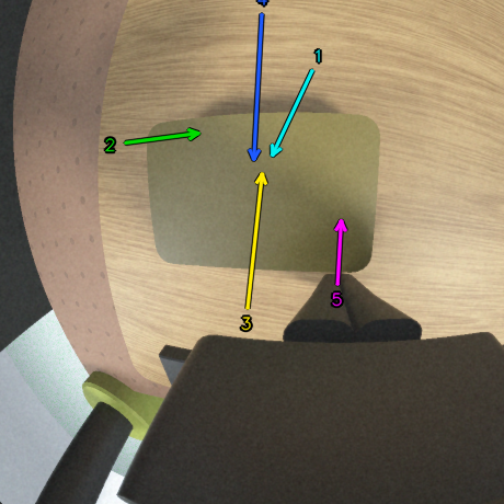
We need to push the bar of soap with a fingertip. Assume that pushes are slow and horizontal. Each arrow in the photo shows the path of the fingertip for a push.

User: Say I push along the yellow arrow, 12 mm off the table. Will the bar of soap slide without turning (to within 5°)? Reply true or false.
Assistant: true
